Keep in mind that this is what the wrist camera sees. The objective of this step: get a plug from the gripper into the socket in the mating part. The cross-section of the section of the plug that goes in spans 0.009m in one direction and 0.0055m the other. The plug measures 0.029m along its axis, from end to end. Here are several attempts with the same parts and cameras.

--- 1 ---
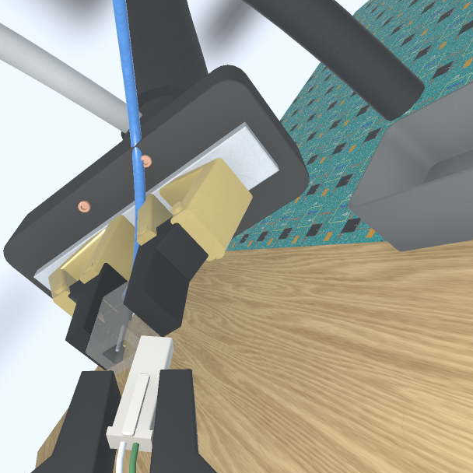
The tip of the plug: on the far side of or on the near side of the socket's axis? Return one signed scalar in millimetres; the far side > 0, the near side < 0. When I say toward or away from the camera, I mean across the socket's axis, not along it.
-8.0

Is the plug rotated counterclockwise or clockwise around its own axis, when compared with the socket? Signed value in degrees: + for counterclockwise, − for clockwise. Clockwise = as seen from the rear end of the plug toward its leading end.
-36

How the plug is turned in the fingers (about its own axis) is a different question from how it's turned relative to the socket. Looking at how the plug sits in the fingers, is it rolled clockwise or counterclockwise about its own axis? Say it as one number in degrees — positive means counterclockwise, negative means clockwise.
0

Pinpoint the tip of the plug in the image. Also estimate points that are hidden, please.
(157, 342)

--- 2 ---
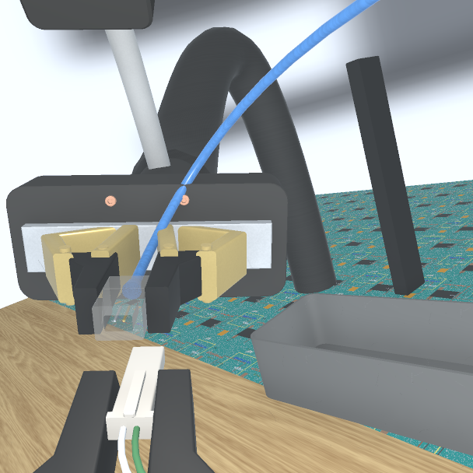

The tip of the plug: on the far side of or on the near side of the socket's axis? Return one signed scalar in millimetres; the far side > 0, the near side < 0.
-5.4

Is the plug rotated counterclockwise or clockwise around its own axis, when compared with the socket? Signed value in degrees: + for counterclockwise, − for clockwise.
0

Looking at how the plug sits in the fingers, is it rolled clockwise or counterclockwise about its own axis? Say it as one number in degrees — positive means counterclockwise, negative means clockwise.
0

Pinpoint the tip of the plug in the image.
(149, 354)
